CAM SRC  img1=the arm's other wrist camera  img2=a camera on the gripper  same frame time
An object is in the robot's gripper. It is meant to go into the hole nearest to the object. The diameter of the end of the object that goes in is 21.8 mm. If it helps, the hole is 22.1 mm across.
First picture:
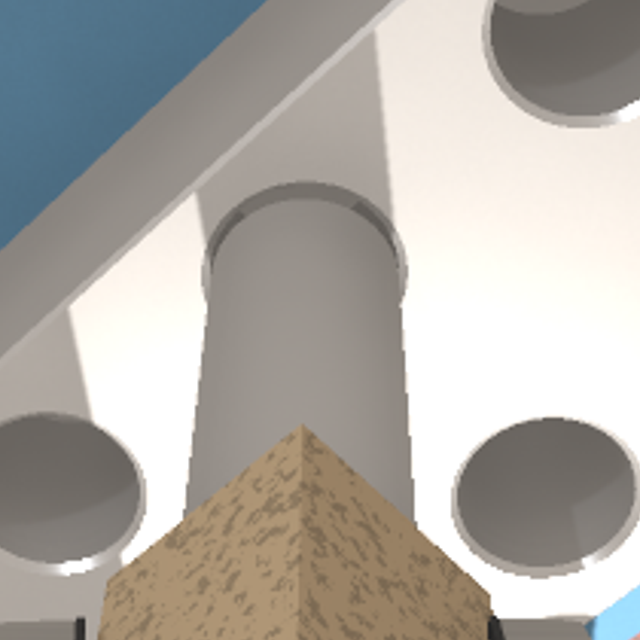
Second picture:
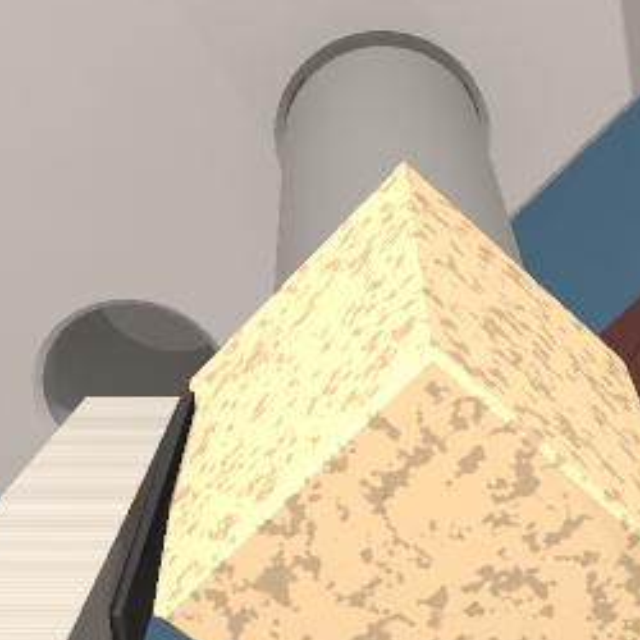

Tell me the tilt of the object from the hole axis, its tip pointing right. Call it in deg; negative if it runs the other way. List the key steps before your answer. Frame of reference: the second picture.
Tip at (382, 140)
50 mm back along its center line: (403, 320)
If it were straight, that would be at (376, 323)
The difference has a component of 27.3 px right
At about 11.93 px/mm, that's 27.3 / 11.93 = 2.3 mm
Its rear end leans asin(2.3 / 50) = 3° that way, so its tip points left
=> -3
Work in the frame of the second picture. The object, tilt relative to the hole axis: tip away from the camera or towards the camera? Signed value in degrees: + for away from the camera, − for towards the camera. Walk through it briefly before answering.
Tip at (382, 140)
50 mm back along its center line: (403, 320)
If it were straight, that would be at (376, 323)
The difference has a component of 3.8 px towards the camera
At about 10.93 px/mm, that's 3.8 / 10.93 = 0.3 mm
Its rear end leans asin(0.3 / 50) = 0° that way
=> 0
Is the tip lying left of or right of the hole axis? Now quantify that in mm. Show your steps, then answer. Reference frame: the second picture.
Tip at (382, 140), hole at (382, 138)
Gap along the axis ≈ 0.6 mm
Pushed straight in, it lands at (382, 138)
Its miss has a component of 0.3 px left
Scale that way ≈ 8.99 px/mm
Offset = 0.3 / 8.99 = 0.0 mm
=> 0.0 mm
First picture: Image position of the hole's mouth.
(304, 275)
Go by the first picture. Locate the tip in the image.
(304, 278)
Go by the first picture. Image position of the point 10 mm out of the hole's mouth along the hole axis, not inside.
(307, 316)
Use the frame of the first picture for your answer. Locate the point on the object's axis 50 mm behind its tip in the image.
(299, 523)
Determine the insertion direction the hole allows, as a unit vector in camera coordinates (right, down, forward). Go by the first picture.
[0.02, -0.45, 0.89]
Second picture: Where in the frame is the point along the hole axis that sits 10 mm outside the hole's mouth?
(381, 167)
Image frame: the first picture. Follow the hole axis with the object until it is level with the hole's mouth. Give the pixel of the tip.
(304, 275)
